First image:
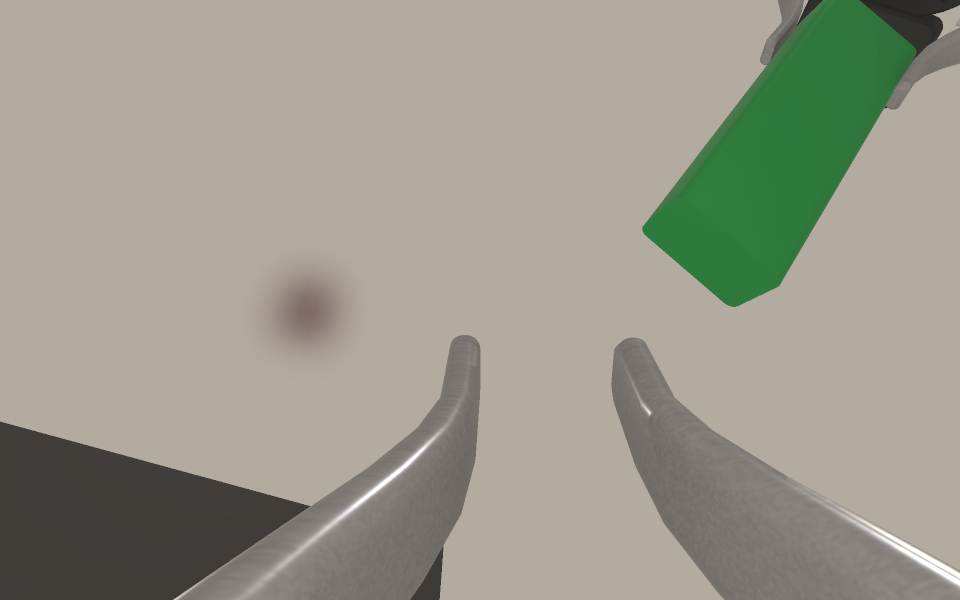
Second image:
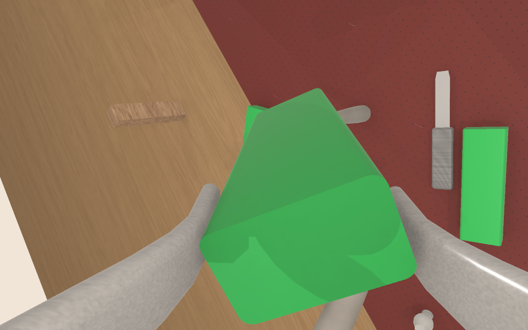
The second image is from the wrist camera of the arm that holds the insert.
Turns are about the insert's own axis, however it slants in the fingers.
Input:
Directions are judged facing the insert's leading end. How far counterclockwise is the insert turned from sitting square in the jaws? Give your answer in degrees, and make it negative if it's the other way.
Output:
-24

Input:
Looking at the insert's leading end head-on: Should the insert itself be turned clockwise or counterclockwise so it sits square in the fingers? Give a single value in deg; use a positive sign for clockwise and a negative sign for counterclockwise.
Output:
-24

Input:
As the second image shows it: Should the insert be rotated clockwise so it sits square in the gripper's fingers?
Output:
yes

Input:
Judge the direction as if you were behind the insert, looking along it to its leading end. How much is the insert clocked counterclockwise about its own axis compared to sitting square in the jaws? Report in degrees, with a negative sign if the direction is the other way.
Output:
24
